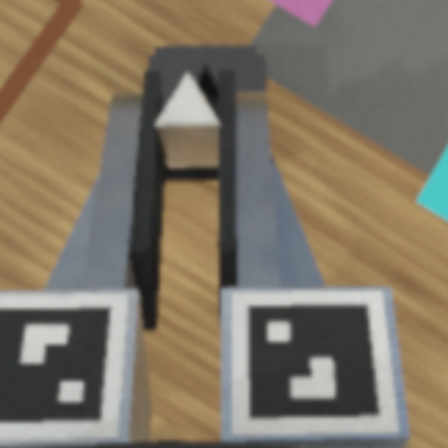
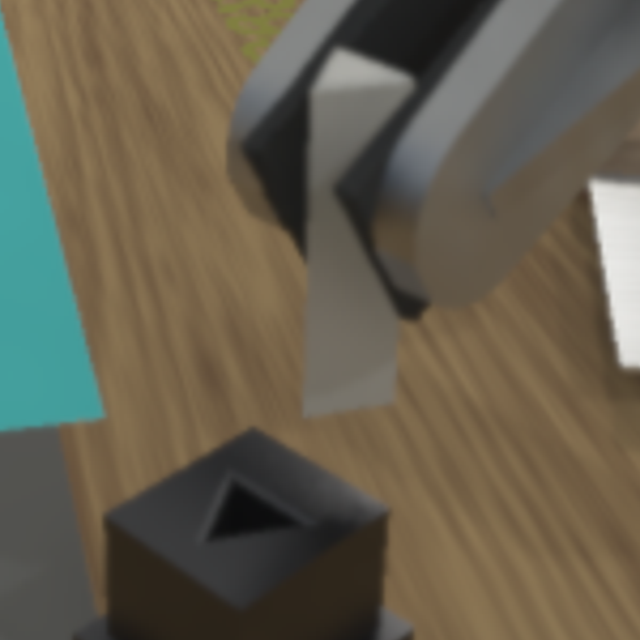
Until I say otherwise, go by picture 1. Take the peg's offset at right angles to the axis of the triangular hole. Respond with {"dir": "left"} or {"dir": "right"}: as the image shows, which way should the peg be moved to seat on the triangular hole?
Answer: {"dir": "right"}
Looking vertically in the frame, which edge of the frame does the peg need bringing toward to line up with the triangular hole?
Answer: The top edge
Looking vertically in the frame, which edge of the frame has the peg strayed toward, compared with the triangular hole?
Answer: The bottom edge
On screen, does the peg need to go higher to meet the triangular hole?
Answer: Yes
